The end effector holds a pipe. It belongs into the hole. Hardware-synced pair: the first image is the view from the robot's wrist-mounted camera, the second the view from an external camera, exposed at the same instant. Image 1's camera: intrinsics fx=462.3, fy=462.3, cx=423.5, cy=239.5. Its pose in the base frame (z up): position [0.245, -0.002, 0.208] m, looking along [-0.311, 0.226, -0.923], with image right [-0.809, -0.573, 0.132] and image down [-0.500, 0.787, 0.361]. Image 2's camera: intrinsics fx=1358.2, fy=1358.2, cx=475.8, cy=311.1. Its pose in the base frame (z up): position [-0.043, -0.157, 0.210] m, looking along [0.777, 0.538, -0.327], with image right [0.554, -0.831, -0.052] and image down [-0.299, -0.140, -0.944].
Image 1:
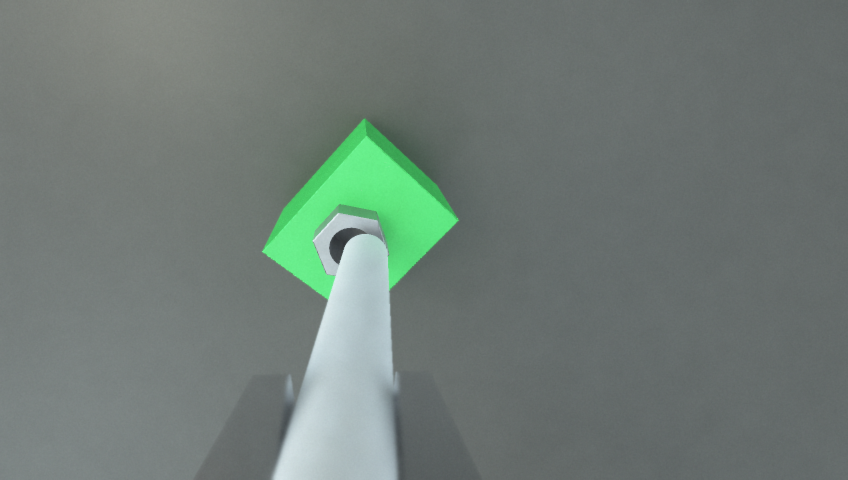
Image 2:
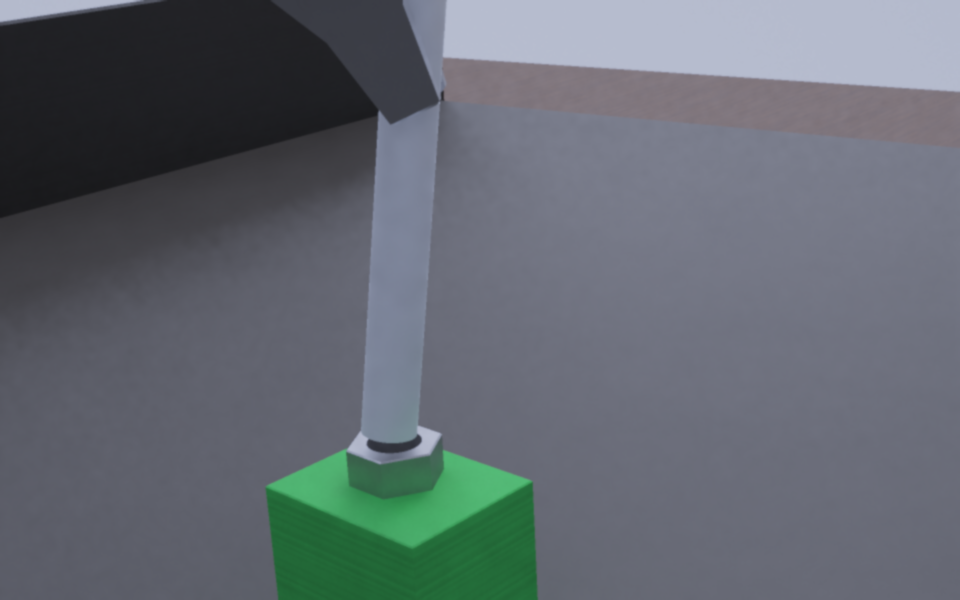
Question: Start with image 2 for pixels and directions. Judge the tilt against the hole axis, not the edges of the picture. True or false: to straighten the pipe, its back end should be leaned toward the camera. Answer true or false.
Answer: true

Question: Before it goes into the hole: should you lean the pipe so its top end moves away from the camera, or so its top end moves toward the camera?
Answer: toward

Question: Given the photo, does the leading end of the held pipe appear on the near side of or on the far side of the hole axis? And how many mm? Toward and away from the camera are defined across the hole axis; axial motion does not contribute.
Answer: near side, 5 mm

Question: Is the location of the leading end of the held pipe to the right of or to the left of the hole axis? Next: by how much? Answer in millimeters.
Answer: left, 1 mm

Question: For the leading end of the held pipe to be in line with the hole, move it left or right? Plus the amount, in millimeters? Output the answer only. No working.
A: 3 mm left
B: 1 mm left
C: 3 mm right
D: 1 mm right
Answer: D
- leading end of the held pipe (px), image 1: [365, 255]
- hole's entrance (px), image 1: [351, 248]
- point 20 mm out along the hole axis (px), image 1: [350, 273]
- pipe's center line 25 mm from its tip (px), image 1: [362, 279]
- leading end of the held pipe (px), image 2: [389, 432]
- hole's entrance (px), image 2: [394, 441]
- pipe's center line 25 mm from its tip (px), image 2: [394, 341]
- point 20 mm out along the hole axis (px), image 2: [388, 371]
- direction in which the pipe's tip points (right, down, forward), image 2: [-0.08, 0.96, 0.28]
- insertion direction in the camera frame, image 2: [0.05, 0.94, 0.33]
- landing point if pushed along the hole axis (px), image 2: [390, 448]
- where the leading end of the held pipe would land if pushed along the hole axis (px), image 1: [365, 250]

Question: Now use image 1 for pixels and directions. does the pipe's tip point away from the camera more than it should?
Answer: yes

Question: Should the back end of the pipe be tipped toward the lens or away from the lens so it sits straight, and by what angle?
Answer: Away from the lens, 7.3°
